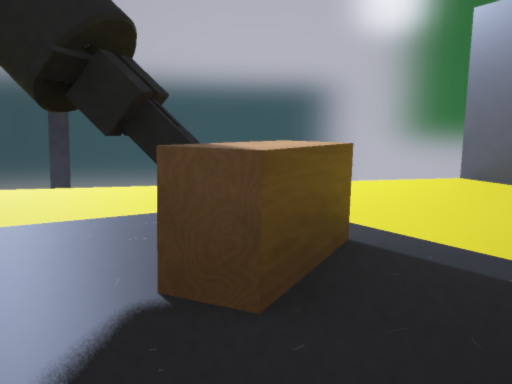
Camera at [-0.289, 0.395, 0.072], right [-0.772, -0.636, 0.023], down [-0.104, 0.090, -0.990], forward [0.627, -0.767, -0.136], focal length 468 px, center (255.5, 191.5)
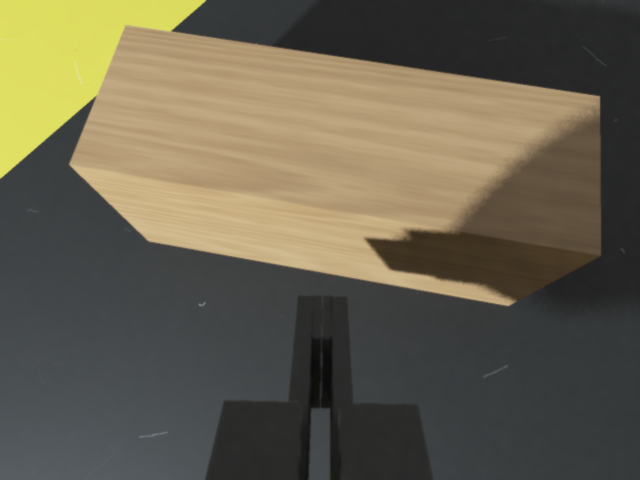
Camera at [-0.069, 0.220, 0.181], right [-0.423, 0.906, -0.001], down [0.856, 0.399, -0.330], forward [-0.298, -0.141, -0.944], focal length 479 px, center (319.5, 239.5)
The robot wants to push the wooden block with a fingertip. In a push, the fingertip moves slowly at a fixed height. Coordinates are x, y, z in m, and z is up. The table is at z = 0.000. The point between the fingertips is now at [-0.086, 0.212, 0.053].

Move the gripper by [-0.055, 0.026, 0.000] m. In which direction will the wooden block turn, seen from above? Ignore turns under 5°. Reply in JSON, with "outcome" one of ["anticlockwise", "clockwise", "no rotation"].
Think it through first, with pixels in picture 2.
The push goes from [322, 330] to [483, 196].
In picture 2, it goes mostly right.
The center of mass is at [337, 180]. Projected to the push's height, it's at [339, 149].
The push's line passes below the center of mass.
Pushing right, below the center of mass, turns it counterclockwise.
Answer: {"outcome": "anticlockwise"}
